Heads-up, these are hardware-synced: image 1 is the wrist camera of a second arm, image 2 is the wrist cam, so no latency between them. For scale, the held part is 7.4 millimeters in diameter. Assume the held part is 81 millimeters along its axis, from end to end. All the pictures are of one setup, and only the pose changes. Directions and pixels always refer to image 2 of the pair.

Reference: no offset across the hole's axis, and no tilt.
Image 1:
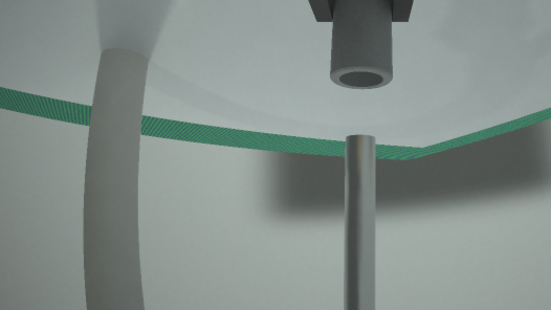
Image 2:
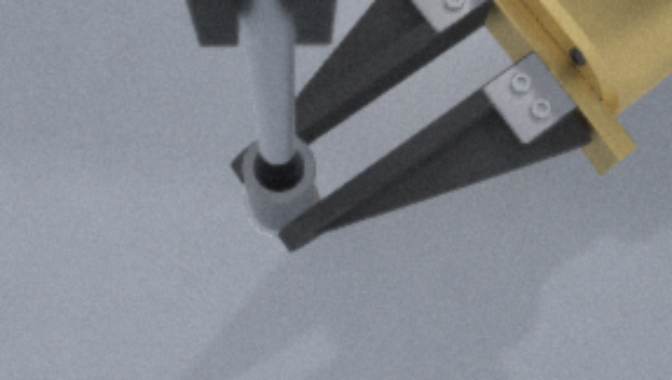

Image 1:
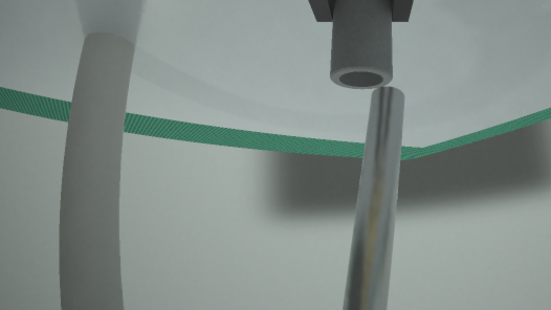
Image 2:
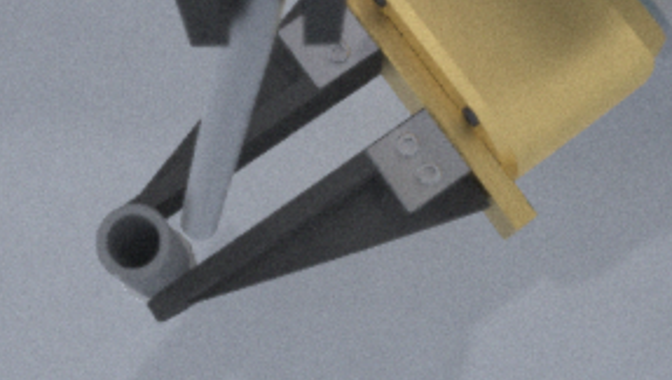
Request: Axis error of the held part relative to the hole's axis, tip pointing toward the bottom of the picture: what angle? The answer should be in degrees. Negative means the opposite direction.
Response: 15

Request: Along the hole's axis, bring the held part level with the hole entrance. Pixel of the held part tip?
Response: (203, 232)
